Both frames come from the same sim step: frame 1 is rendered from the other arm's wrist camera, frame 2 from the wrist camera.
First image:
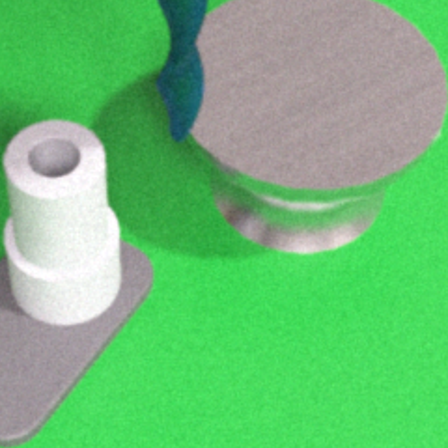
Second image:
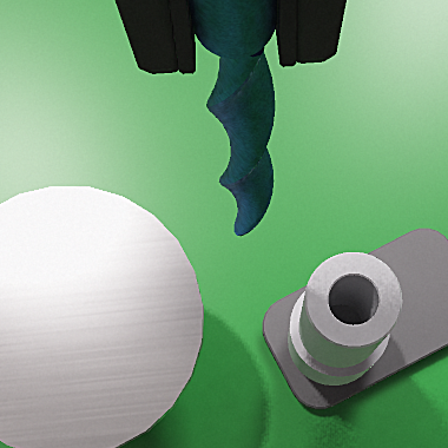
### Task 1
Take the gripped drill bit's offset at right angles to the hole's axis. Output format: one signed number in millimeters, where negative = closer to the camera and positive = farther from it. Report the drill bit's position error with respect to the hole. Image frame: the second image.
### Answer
8.7
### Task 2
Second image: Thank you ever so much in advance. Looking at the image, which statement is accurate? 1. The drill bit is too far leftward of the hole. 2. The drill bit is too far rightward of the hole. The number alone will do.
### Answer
1
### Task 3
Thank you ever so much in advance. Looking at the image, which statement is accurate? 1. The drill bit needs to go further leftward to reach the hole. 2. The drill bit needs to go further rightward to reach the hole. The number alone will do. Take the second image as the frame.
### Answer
2
